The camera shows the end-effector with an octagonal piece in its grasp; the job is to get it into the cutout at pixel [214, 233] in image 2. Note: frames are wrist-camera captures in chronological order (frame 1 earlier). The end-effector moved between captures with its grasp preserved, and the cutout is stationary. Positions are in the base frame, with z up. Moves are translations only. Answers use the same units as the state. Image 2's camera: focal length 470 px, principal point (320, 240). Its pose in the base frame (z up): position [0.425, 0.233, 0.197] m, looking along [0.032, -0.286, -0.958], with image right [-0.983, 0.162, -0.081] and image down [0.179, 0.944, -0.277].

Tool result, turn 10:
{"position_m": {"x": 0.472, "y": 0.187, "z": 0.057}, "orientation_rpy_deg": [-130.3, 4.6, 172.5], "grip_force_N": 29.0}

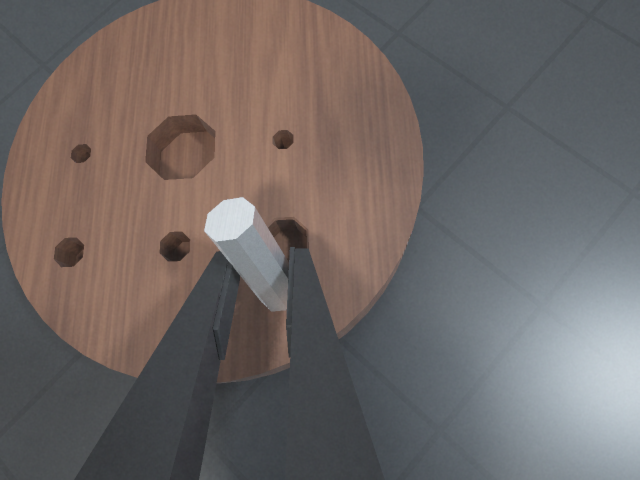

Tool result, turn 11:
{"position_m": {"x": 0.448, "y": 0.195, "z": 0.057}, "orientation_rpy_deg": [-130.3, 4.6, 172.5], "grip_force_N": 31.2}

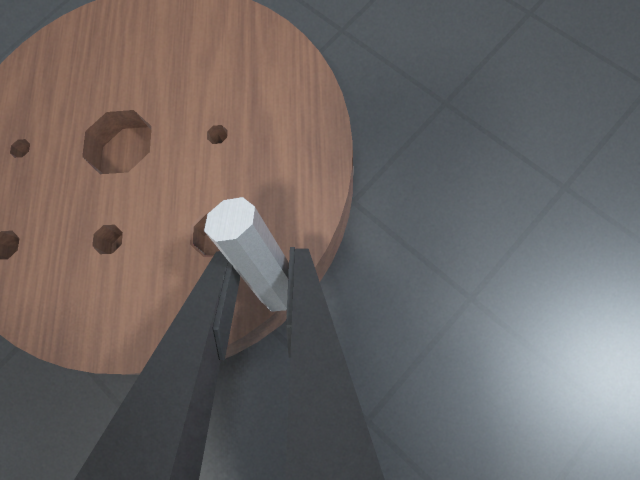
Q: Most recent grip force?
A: 31.2 N
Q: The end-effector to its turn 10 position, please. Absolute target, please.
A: {"x": 0.472, "y": 0.187, "z": 0.057}
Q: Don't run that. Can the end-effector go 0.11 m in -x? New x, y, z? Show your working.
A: Now at {"x": 0.448, "y": 0.195, "z": 0.057}
Move by {"x": -0.110, "y": 0.000, "z": 0.000}
x: 0.448 - 0.110 = 0.338
y: 0.195 + 0.000 = 0.195
z: 0.057 + 0.000 = 0.057
=> {"x": 0.338, "y": 0.195, "z": 0.057}
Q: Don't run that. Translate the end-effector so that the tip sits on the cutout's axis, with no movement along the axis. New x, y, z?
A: {"x": 0.469, "y": 0.169, "z": 0.057}
